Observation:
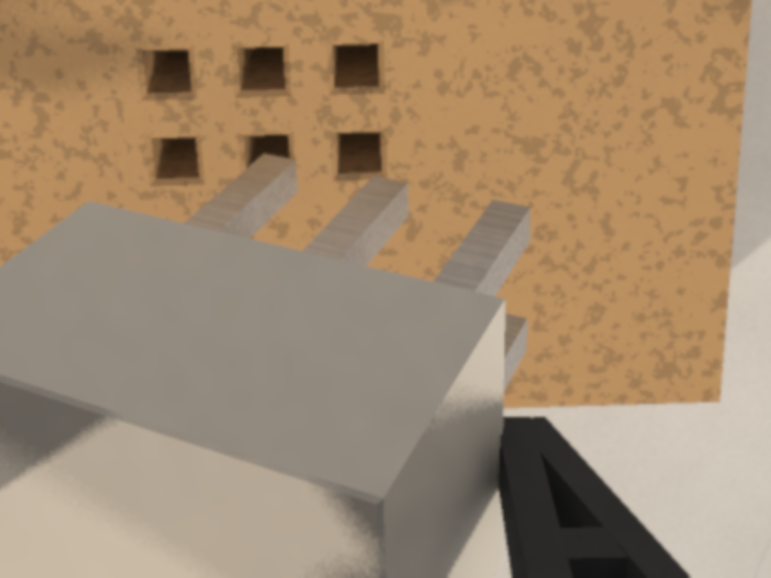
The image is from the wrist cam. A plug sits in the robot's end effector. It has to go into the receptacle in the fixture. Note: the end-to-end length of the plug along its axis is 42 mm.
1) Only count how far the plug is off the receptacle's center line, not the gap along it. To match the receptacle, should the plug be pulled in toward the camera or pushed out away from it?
Pushed out
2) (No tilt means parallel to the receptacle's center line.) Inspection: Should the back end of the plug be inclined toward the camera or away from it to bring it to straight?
The back end should be inclined 7.7° toward the camera.
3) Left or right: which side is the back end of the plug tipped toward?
Left
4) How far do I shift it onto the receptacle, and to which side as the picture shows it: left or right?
15.5 mm to the left
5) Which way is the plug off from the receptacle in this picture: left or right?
right
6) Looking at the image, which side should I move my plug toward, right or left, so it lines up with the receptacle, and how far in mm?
Left, 15.5 mm
